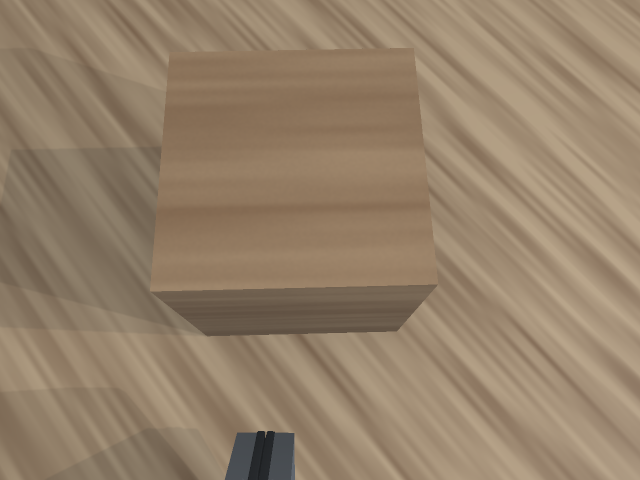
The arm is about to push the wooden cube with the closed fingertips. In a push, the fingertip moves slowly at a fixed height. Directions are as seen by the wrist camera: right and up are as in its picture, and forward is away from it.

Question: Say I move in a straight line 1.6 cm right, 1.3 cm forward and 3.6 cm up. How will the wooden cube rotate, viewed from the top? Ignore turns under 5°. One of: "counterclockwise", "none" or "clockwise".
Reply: counterclockwise

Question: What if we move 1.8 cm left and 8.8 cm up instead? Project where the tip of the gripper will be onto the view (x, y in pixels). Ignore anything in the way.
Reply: [177, 44]

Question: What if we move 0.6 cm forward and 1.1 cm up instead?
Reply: [269, 416]
